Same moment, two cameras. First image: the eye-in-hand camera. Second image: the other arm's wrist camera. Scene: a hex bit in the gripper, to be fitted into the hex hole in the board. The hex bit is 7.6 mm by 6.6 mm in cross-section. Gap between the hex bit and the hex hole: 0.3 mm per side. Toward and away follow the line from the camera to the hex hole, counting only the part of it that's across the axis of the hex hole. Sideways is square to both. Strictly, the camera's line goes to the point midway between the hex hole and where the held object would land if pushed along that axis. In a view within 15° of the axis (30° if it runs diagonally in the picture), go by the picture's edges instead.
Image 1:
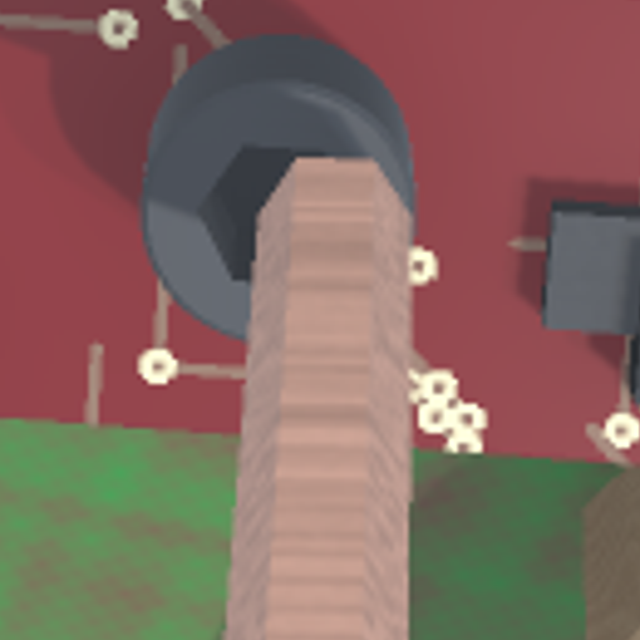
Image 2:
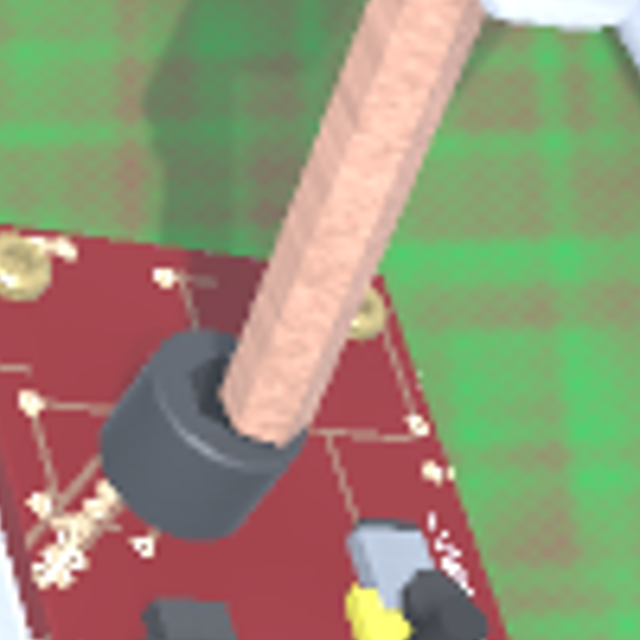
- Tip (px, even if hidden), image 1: [335, 211]
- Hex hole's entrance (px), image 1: [278, 216]
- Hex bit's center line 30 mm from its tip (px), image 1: [319, 571]
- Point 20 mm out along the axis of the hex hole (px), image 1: [275, 343]
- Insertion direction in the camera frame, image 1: [0.00, -0.26, 0.97]
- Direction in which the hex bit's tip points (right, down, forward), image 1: [0.03, -0.49, 0.87]
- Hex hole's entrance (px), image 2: [232, 396]
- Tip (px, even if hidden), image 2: [264, 410]
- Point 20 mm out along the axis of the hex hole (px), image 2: [355, 236]
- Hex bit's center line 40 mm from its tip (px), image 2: [408, 53]
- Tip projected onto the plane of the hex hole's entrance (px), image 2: [252, 425]
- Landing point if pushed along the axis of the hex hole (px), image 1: [334, 200]

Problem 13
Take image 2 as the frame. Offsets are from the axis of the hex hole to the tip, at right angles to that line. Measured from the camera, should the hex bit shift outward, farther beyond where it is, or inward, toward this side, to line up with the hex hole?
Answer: Outward

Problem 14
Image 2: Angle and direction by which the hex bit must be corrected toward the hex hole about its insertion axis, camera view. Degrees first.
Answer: 5° clockwise

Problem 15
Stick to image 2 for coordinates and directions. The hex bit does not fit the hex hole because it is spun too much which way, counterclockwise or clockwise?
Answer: counterclockwise

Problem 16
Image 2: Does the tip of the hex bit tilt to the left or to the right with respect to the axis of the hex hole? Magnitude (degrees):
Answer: Right, 11 degrees

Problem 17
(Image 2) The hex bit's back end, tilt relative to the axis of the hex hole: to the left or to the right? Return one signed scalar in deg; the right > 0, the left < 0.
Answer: -11

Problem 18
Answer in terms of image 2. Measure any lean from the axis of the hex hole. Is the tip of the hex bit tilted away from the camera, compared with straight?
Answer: Yes

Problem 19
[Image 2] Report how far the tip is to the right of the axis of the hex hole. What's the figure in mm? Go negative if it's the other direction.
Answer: 2.7

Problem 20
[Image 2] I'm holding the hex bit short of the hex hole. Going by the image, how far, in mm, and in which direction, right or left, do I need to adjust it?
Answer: 2.7 mm, left

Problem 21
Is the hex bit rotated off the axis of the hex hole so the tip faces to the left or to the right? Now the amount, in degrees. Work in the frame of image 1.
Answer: Right, 2 degrees

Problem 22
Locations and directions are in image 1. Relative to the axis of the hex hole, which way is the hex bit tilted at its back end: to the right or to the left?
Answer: Left
